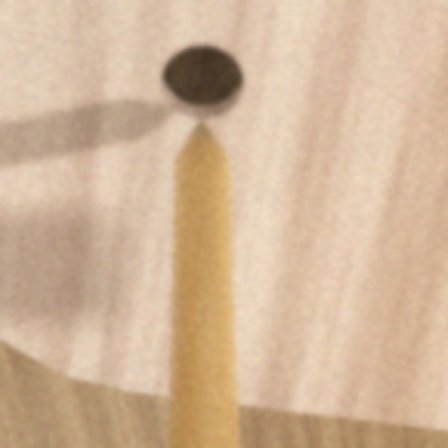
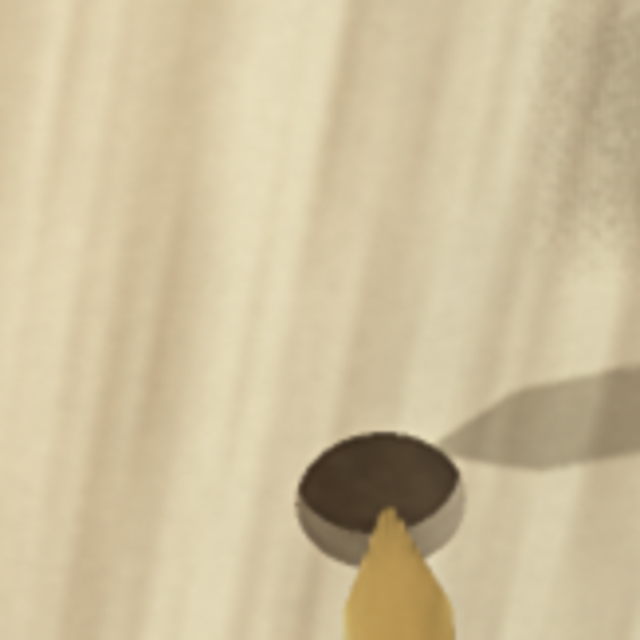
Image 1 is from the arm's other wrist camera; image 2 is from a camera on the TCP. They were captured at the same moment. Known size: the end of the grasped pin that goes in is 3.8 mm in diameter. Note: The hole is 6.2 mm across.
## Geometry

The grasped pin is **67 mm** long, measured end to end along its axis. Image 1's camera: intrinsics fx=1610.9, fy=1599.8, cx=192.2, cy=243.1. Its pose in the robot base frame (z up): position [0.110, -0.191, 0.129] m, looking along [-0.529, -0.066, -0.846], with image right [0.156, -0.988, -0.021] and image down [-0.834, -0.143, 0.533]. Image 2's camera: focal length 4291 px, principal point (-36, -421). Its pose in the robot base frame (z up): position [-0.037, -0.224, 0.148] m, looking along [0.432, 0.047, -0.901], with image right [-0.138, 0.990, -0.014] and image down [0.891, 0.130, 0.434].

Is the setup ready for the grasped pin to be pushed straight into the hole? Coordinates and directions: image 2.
Not yet. Shift the grasped pin 0.0019 m away from the camera. Then slide it straight in.
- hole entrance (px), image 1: (202, 82)
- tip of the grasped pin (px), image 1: (201, 124)
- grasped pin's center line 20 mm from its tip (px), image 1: (202, 279)
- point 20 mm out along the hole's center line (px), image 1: (197, 224)
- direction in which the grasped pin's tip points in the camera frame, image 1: [0.00, -0.54, 0.84]
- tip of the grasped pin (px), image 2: (388, 514)
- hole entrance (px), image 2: (380, 501)
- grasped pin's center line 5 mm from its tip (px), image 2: (396, 605)
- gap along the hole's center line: 0.0031 m
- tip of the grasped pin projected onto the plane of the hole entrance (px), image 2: (382, 459)
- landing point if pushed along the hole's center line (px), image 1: (202, 105)
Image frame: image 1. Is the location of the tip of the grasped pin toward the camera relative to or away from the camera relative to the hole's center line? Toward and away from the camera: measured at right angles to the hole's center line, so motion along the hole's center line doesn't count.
away
